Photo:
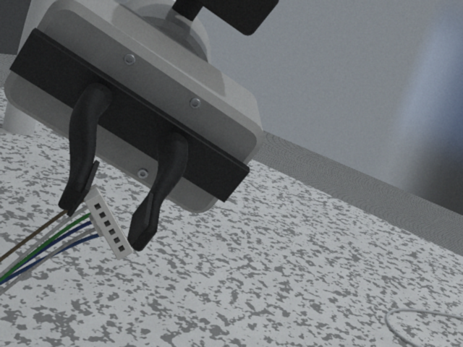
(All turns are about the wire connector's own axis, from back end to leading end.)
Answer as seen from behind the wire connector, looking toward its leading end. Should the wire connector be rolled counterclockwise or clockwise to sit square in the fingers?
Clockwise
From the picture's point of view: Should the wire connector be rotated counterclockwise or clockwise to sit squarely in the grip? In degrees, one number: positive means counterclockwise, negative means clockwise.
30
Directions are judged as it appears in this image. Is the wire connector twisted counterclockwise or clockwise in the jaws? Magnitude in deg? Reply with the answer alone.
30 degrees clockwise
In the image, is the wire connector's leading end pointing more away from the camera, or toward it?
Toward
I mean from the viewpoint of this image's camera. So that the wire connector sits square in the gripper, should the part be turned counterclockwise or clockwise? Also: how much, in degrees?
30 degrees counterclockwise
